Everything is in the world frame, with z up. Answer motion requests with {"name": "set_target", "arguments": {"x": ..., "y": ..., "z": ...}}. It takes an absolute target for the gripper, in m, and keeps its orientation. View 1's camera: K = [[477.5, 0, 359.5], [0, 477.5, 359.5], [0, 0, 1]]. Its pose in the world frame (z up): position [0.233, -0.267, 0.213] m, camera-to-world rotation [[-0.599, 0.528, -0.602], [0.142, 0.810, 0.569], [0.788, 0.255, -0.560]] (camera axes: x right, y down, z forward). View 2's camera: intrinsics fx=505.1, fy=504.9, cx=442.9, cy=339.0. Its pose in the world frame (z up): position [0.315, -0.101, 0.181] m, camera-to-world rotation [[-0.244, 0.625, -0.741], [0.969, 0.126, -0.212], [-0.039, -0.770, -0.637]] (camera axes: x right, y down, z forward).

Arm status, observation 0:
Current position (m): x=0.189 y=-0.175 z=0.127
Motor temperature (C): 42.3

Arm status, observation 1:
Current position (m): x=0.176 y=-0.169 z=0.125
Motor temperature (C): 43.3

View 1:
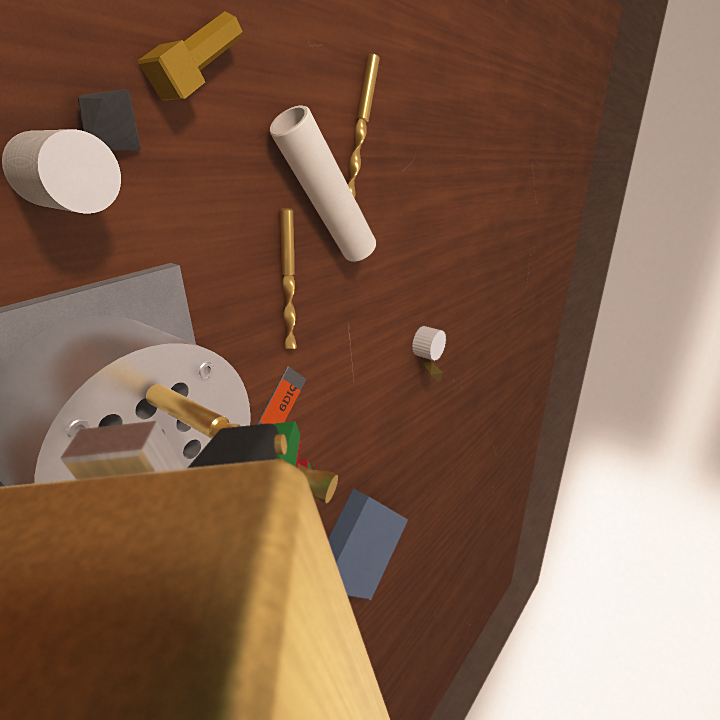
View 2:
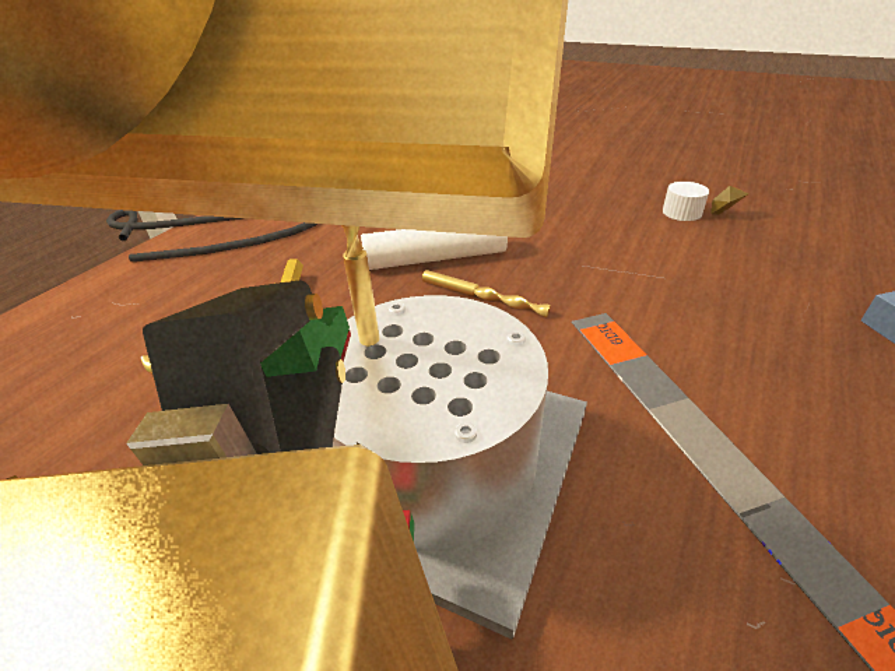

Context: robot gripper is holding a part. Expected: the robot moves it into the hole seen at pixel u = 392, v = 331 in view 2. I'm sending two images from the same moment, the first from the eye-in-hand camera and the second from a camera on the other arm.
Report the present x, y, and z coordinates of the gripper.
x=0.176 y=-0.169 z=0.125
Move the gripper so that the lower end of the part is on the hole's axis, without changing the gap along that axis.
{"name": "set_target", "arguments": {"x": 0.167, "y": -0.163, "z": 0.125}}
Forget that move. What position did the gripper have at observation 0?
x=0.189 y=-0.175 z=0.127
